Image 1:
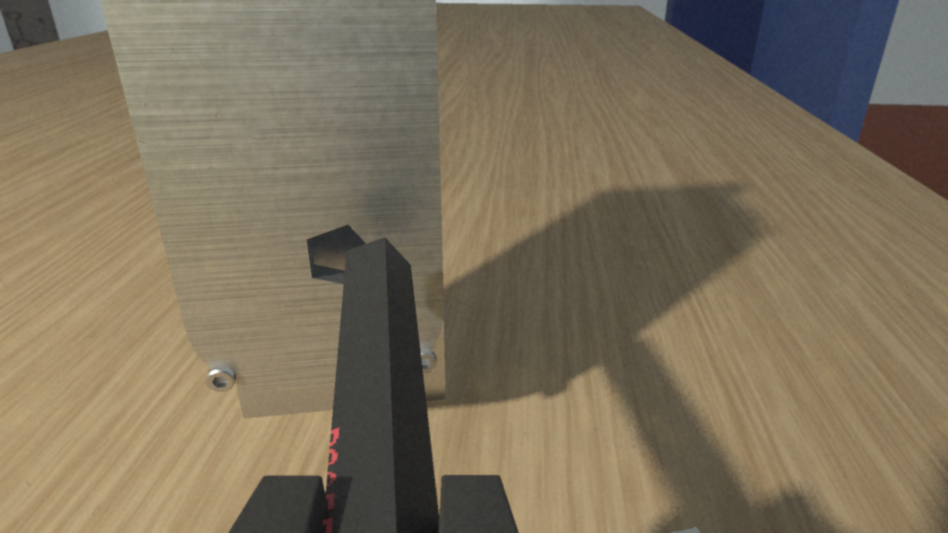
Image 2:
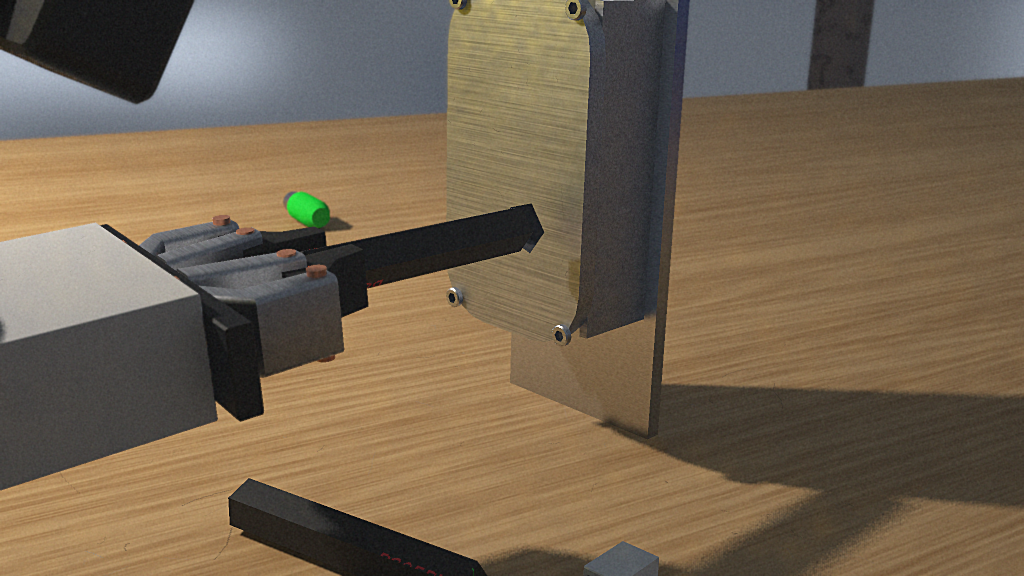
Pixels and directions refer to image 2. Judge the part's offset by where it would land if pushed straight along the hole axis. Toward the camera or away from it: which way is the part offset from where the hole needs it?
Toward

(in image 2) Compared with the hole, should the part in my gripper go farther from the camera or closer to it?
It should go farther from the camera.

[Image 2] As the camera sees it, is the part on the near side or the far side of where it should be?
the near side
